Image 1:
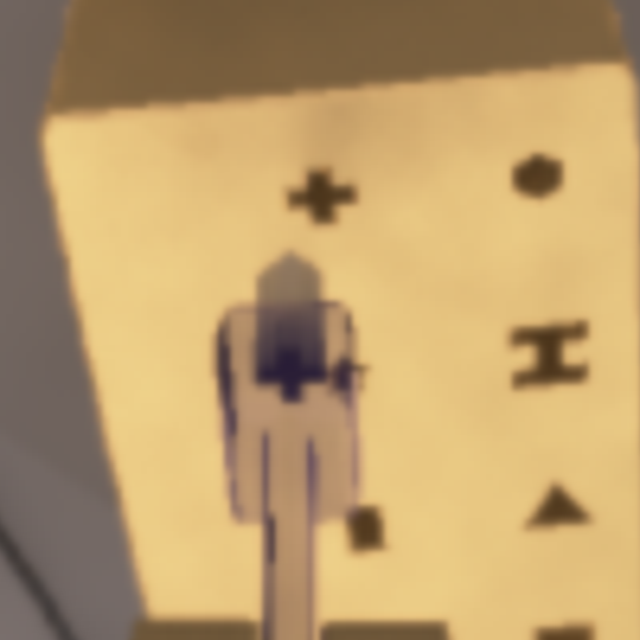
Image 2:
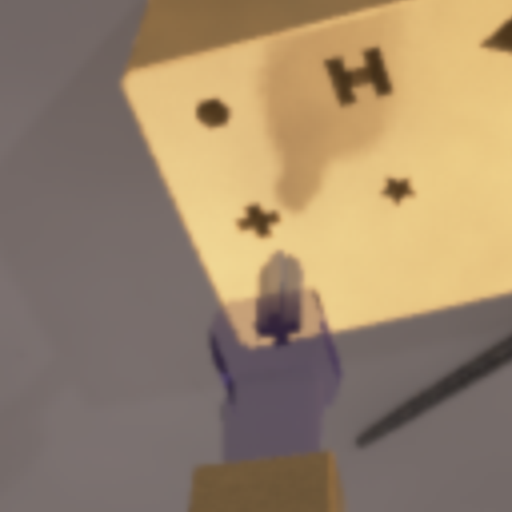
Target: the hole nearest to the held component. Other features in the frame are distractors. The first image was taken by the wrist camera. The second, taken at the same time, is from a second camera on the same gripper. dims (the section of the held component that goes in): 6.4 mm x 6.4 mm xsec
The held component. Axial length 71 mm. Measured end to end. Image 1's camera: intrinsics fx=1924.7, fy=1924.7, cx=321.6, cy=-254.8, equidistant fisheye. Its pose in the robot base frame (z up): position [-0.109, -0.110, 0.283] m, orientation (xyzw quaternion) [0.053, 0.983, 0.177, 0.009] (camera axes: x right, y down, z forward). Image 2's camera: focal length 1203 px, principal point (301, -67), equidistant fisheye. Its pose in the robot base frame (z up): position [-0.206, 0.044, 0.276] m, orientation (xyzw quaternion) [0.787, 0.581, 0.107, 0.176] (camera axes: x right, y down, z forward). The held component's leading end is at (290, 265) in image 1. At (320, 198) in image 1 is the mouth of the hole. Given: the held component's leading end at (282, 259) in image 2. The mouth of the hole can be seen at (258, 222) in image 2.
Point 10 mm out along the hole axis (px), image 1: (321, 256)
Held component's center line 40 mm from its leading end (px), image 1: (289, 557)
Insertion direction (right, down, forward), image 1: [0.00, -0.35, 0.94]
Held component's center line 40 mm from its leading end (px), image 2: (271, 445)
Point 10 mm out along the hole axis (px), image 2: (254, 261)
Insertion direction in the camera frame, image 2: [0.04, -0.40, 0.92]
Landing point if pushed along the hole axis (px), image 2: (284, 233)
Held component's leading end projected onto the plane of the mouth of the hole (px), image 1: (291, 227)

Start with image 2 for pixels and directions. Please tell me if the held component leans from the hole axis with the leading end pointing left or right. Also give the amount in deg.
Left, 1 deg

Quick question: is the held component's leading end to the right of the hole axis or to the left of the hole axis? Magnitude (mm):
Right, 4 mm

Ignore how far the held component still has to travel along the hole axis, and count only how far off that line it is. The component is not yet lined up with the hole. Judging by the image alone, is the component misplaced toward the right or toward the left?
Toward the right

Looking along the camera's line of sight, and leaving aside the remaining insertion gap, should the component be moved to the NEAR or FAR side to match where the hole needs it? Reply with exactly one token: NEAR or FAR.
NEAR

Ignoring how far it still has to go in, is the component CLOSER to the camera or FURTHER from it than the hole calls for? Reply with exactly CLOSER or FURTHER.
FURTHER
